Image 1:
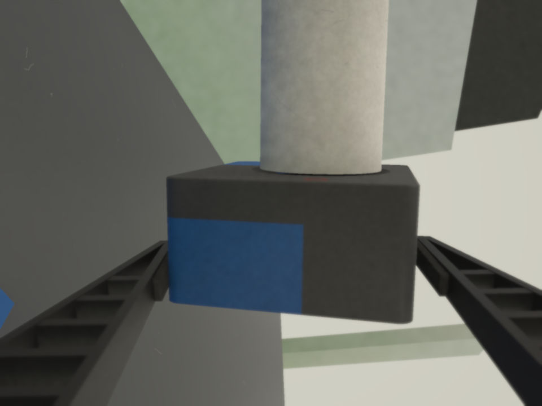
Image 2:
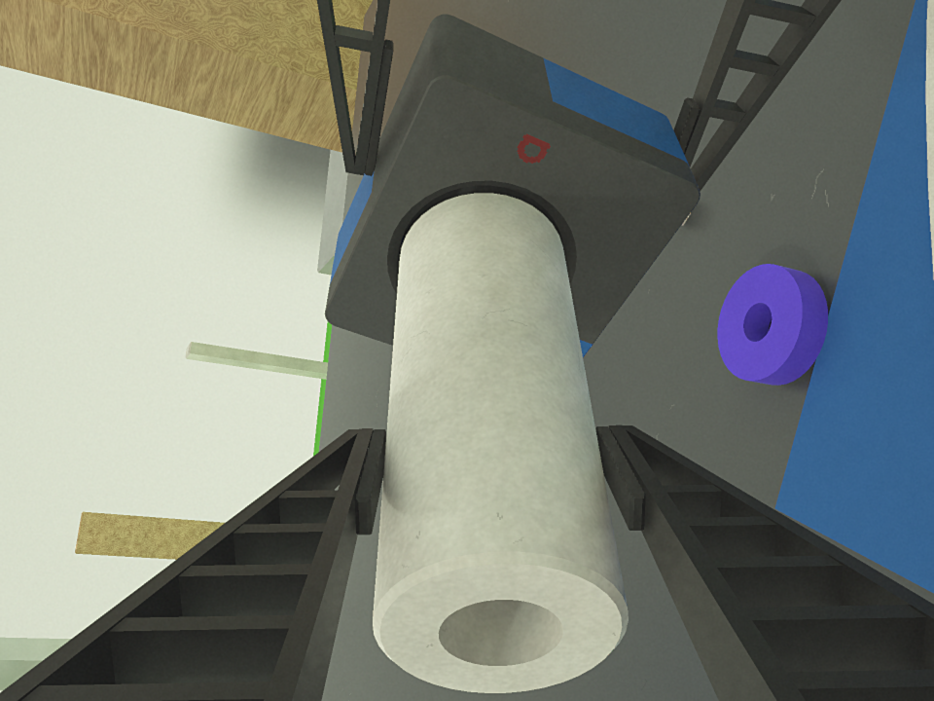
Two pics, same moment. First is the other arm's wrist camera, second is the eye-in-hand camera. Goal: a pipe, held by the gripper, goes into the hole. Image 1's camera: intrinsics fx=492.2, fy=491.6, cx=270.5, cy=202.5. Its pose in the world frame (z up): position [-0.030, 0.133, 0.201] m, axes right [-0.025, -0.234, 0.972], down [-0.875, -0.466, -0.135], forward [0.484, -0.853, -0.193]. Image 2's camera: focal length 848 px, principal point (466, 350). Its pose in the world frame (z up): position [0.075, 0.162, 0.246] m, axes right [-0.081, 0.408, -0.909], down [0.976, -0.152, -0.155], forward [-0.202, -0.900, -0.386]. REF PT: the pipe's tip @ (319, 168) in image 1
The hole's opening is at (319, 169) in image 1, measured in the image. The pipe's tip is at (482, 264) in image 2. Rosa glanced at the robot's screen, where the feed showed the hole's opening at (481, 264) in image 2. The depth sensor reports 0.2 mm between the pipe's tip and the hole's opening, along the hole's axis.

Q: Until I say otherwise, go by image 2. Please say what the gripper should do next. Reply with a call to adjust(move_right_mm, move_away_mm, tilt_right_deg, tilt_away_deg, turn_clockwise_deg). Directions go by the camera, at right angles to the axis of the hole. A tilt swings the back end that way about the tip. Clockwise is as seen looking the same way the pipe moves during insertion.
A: adjust(0.0, 0.1, 0, 0, 0)
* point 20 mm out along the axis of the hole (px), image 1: (321, 80)
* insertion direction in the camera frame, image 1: [-0.01, 0.99, 0.15]
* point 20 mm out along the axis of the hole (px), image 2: (486, 341)
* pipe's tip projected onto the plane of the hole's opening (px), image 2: (481, 264)
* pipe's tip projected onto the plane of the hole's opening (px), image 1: (319, 169)
